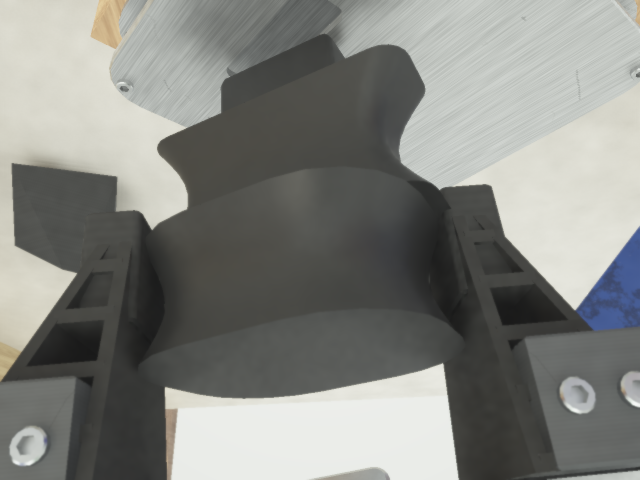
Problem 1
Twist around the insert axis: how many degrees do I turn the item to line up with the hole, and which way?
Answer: 23°, counterclockwise

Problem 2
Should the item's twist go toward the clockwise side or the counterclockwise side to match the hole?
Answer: counterclockwise

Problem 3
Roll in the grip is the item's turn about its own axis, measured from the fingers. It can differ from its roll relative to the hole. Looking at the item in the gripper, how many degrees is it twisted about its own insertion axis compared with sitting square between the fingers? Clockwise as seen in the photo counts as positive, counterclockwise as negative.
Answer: -27°

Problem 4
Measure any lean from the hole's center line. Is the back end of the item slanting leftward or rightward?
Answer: It slants rightward.

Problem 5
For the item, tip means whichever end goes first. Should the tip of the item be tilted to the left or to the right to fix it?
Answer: The tip should be tilted to the right.

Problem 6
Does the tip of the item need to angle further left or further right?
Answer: Further right

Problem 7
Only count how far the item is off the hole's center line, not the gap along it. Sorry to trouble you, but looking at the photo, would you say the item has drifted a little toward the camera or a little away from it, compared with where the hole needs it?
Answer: away

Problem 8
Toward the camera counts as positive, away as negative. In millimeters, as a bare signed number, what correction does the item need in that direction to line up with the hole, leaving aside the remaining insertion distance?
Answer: 4.2
